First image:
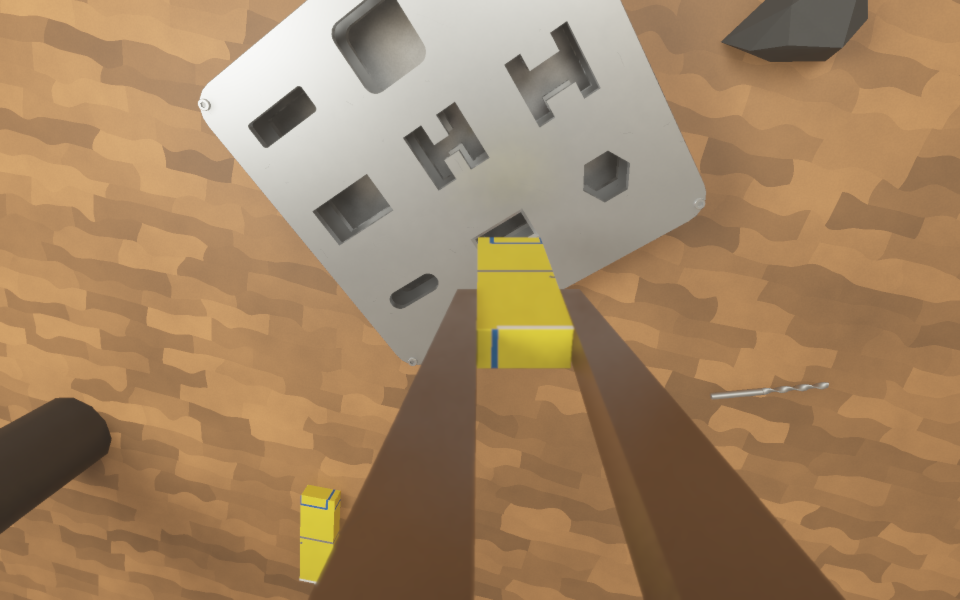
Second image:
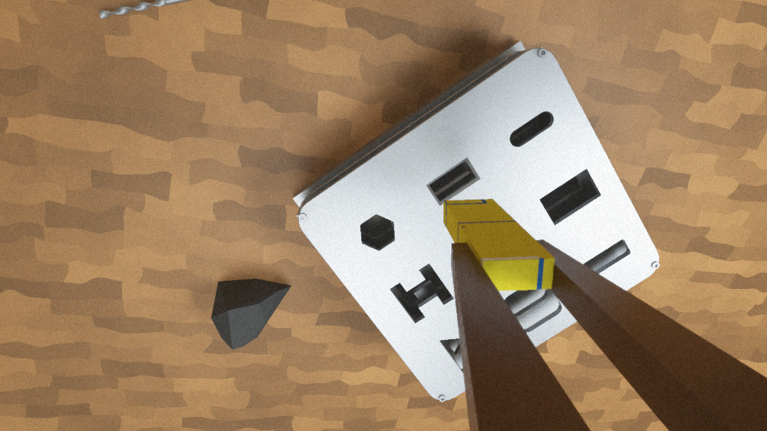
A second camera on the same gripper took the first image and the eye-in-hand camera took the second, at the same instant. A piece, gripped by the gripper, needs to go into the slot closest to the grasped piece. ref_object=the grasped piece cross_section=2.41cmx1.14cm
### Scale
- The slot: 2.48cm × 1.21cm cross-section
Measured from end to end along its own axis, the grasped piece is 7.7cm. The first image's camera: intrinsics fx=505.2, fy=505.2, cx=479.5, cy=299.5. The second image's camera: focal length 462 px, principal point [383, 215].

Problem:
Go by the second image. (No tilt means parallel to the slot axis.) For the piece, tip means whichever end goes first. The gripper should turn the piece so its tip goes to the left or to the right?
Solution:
So the tip goes to the left.
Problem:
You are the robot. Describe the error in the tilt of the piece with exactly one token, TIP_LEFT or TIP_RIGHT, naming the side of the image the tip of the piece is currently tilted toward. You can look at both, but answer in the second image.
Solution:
TIP_RIGHT
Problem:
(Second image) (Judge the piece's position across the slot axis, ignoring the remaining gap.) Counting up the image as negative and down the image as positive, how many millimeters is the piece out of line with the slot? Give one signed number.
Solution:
+7 mm
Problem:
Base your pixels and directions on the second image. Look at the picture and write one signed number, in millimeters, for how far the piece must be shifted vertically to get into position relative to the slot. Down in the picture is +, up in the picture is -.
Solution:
-7 mm
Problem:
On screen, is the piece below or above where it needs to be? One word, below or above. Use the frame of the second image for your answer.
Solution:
below
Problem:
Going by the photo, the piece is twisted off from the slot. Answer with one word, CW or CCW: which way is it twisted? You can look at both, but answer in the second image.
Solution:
CW
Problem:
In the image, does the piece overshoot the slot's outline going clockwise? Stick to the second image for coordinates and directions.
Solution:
Yes.
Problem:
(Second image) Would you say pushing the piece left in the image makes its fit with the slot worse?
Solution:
Yes
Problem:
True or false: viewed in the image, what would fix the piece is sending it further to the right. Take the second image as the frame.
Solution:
True
